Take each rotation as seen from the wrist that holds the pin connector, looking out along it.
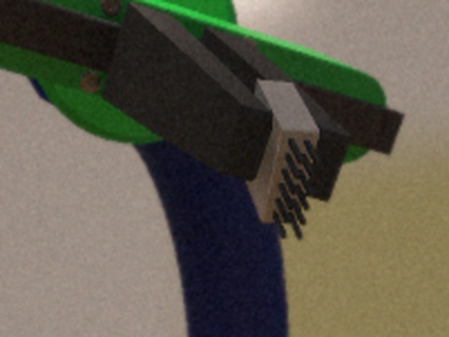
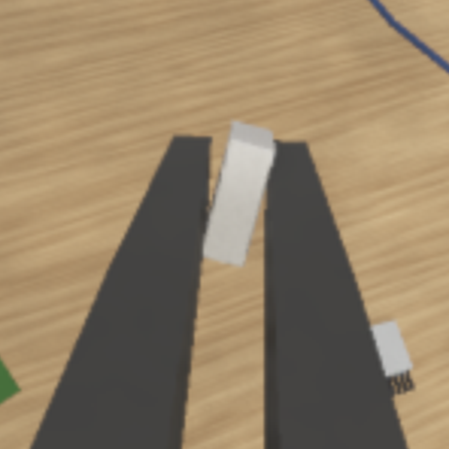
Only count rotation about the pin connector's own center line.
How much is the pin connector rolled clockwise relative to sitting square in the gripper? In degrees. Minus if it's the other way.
12
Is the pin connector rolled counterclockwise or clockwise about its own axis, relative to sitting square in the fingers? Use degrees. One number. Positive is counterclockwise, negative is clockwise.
-12
